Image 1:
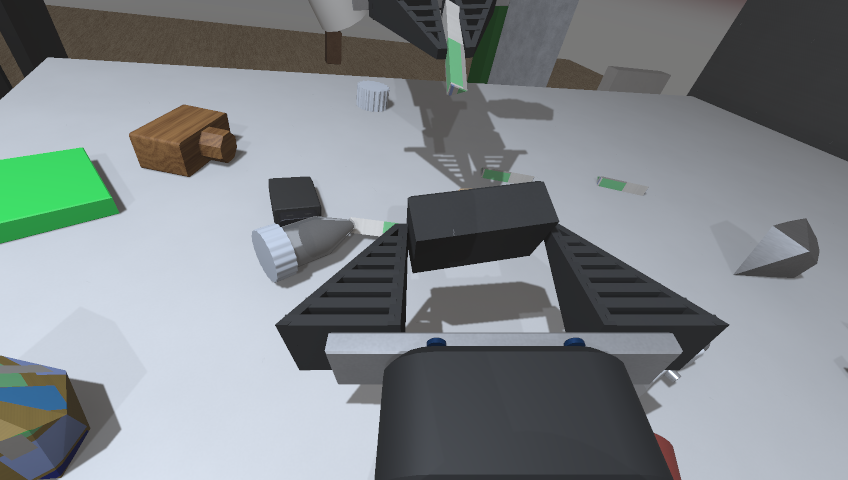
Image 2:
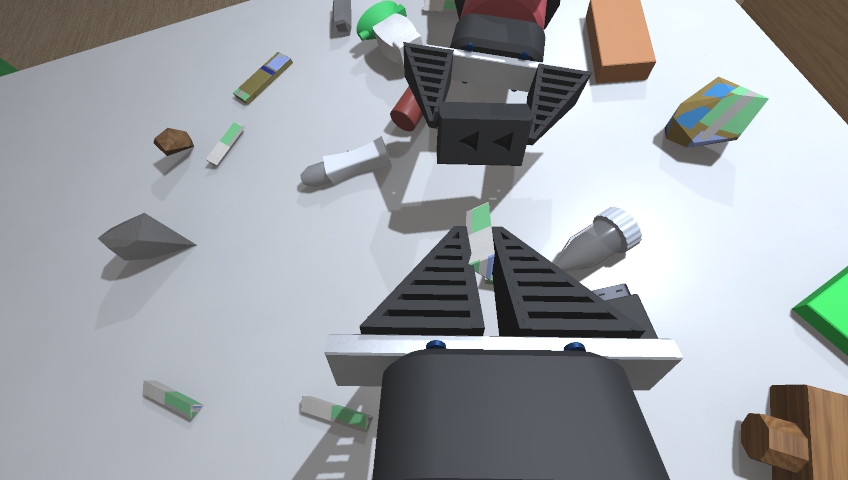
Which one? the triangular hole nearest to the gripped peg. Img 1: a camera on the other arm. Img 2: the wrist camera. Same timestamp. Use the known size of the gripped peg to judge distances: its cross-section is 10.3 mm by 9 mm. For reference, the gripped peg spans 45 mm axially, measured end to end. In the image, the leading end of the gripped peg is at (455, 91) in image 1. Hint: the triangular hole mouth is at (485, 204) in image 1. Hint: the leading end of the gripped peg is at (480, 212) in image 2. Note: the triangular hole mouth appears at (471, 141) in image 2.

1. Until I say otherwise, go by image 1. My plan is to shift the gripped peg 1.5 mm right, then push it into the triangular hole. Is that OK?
No. That move goes the wrong way. Swing the gripped peg's rear end 12° left and 13° farther from the camera, pivoting on its tip. Shift the gripped peg 1.5 mm left. Then push it straight in.
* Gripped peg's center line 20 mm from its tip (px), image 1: (452, 53)
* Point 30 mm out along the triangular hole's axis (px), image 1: (468, 145)
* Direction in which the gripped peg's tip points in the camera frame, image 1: [0.04, 0.99, -0.16]
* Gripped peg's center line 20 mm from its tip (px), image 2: (481, 232)
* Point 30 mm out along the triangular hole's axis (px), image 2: (476, 170)
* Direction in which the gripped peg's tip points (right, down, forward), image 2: [0.12, -0.46, 0.88]
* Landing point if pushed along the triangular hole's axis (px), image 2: (468, 141)
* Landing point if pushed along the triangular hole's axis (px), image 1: (489, 204)
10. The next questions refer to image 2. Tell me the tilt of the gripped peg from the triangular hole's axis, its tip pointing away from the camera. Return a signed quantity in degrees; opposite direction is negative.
17
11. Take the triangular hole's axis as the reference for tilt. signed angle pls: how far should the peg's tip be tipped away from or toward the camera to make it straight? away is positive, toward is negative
-17°
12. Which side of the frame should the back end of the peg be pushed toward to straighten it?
Right
